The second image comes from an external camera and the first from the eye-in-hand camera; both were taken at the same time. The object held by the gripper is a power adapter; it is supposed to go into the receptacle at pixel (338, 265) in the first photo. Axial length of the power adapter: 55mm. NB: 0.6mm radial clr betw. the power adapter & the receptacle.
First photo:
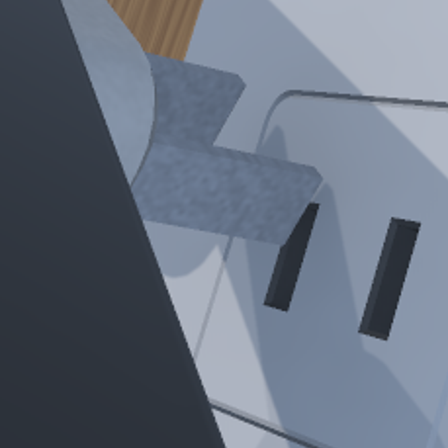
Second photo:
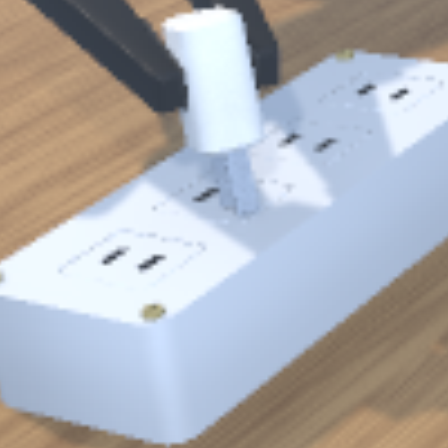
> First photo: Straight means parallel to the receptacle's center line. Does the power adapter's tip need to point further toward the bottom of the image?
Yes
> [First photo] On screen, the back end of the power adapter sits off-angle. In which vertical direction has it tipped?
Down
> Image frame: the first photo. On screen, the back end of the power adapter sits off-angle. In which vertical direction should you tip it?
Up
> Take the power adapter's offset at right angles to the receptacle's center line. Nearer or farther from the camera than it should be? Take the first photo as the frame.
farther
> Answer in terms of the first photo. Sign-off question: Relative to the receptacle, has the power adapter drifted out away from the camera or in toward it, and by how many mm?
Out away from the camera, 12.2 mm
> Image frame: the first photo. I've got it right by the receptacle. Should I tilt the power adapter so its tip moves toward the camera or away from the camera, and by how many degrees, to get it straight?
Tip toward the camera, 8.9°
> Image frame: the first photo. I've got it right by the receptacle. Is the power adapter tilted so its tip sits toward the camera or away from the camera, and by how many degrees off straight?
Tip away from the camera, 8.9°
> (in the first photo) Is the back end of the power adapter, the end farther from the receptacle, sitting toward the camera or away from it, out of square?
Toward the camera
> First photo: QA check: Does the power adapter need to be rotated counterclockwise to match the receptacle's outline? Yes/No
Yes
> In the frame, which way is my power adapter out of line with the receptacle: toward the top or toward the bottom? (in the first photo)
top
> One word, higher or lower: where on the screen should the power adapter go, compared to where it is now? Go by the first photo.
lower
